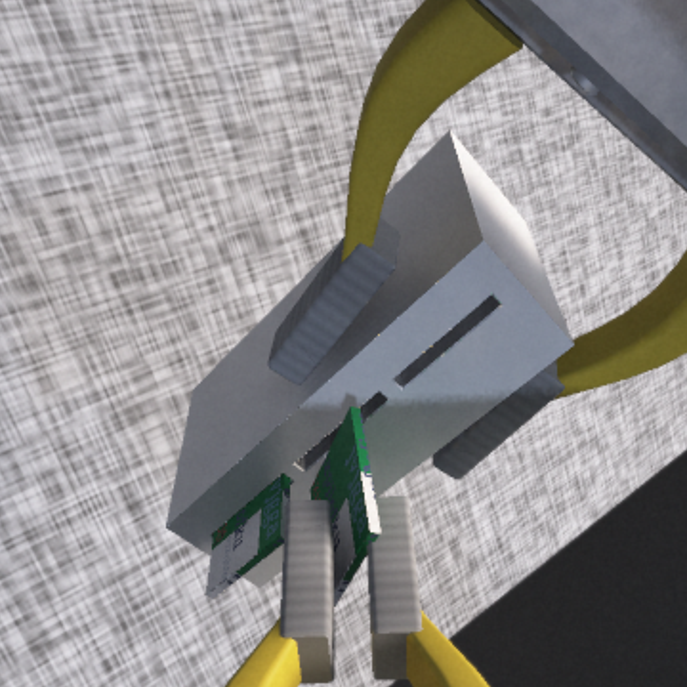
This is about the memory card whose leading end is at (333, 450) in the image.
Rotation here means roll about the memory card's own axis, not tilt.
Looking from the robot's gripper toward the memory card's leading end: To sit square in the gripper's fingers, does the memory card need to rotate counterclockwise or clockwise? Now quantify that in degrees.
Counterclockwise, 24 deg
